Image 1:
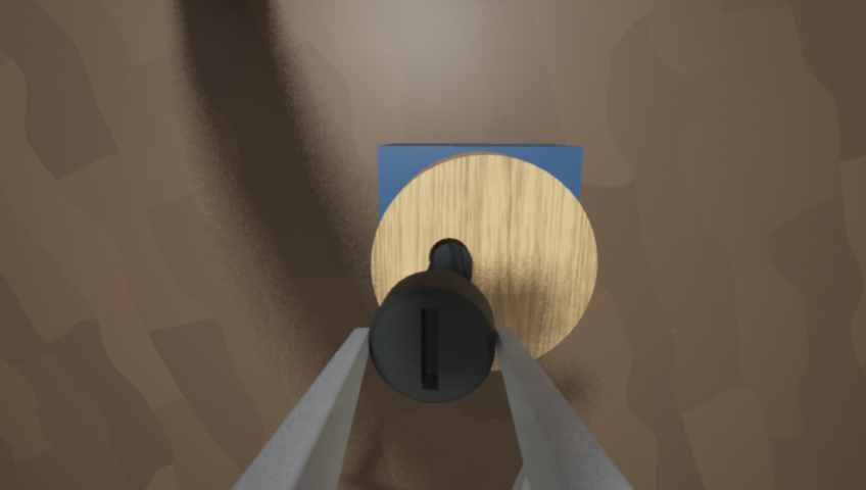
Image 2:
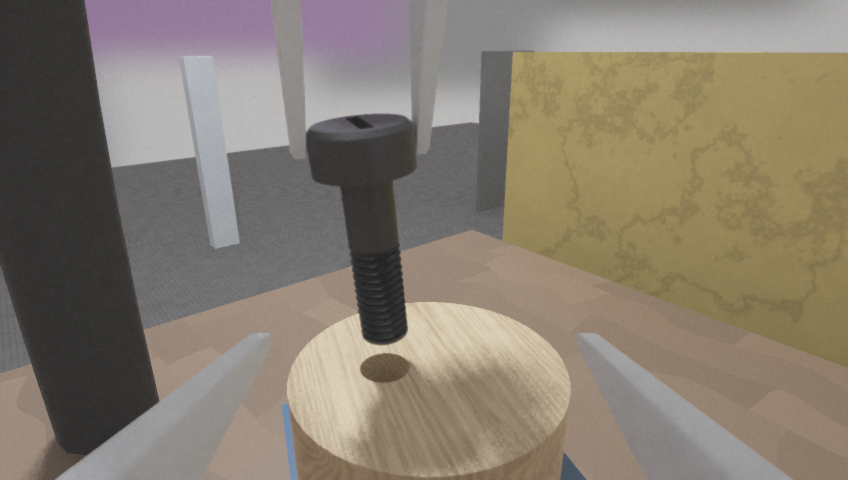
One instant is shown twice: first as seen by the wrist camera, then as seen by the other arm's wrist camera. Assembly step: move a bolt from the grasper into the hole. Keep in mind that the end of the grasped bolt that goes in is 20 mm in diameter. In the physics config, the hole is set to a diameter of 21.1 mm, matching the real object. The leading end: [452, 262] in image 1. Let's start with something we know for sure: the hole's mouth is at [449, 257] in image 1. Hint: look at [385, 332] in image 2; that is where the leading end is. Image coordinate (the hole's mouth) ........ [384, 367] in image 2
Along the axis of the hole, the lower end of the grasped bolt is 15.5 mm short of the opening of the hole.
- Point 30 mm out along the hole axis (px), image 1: [449, 275]
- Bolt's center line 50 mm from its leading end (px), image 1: [441, 302]
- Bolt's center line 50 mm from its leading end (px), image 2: [371, 221]
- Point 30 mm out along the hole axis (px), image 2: [382, 304]
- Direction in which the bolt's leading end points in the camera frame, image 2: [0.07, 0.91, 0.40]
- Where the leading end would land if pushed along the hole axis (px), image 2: [386, 363]
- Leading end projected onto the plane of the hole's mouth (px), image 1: [451, 254]
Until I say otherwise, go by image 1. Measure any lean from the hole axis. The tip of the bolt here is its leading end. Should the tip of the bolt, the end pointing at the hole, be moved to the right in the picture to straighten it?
No
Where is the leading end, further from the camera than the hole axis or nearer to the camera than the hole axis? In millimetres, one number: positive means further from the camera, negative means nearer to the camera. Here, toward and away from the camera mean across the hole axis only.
-2
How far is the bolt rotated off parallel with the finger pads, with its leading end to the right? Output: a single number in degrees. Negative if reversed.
7
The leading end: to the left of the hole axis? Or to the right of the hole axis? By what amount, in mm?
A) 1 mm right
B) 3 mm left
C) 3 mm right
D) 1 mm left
A
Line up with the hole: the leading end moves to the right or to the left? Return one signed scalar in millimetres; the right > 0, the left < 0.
-1
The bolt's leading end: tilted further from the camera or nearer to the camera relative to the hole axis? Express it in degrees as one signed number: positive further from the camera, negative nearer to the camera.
-1
